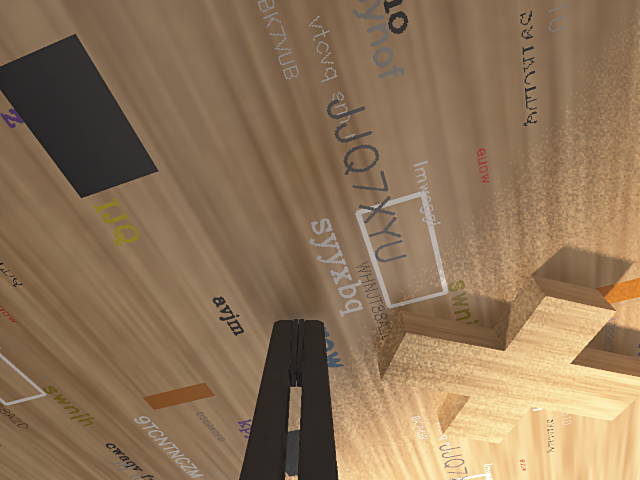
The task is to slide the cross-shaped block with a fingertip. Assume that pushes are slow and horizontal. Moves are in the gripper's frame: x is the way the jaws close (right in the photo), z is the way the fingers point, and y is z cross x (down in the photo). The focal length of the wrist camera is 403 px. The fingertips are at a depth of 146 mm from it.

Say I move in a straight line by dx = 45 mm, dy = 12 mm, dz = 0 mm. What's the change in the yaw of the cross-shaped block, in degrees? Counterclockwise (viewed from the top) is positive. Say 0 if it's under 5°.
0
